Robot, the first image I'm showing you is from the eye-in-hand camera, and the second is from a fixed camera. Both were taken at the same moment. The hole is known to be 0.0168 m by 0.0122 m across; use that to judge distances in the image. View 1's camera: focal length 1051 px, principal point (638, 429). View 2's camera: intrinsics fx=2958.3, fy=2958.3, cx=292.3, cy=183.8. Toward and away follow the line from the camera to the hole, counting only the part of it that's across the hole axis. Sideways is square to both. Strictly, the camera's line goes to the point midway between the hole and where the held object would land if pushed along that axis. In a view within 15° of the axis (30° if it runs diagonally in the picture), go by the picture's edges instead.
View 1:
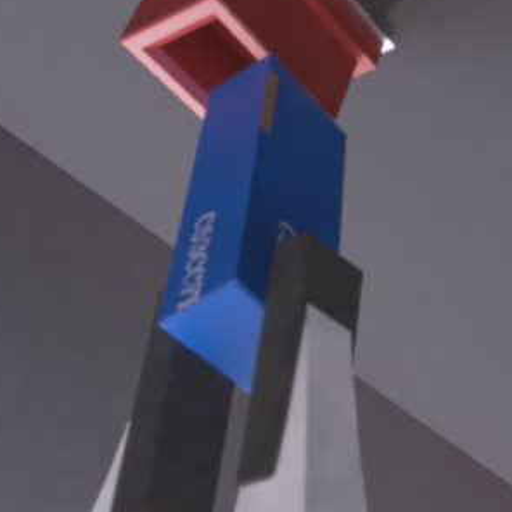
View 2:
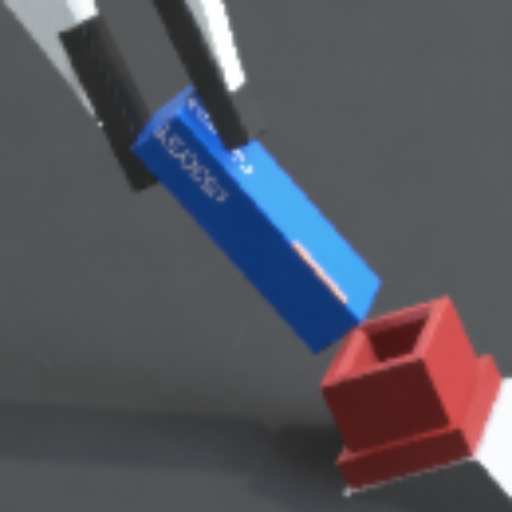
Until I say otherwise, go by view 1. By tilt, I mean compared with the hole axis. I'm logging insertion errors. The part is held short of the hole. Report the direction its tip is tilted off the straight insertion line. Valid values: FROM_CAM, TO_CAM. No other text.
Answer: FROM_CAM
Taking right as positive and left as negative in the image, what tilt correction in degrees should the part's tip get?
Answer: 7.0°
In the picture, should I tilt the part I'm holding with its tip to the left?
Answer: No
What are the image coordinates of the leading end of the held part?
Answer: (280, 112)
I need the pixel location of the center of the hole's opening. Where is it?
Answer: (229, 83)
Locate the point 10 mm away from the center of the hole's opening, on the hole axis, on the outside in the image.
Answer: (206, 131)
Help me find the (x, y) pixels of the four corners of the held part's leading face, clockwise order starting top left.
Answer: (209, 90), (271, 50), (346, 133), (287, 169)
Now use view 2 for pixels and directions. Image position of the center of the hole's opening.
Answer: (384, 339)
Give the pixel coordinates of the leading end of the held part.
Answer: (348, 319)
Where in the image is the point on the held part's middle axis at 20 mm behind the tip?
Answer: (274, 235)
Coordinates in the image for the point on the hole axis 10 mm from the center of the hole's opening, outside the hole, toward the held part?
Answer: (362, 290)
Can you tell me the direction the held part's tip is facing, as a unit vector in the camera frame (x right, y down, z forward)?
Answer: [0.65, 0.74, 0.18]
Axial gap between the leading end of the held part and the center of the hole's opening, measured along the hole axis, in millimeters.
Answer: 4 mm
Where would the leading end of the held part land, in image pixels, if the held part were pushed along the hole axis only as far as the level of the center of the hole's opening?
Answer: (356, 337)
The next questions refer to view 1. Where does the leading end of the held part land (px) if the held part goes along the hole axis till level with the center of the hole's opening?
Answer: (287, 95)
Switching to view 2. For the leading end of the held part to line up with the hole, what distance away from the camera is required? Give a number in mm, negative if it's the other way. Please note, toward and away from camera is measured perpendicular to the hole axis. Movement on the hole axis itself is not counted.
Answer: -7
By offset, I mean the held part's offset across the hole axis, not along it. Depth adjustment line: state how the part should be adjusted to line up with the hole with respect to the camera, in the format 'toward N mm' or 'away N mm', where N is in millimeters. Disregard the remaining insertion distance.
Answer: toward 7 mm
